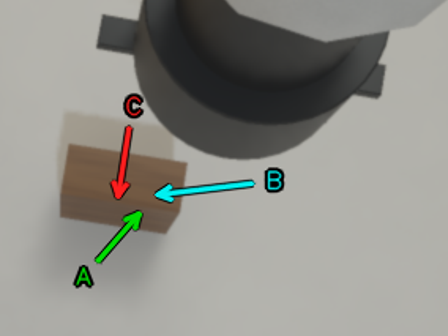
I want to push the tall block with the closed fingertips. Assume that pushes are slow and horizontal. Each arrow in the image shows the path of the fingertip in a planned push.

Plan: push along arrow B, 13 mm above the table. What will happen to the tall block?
It slides along with almost no turn.
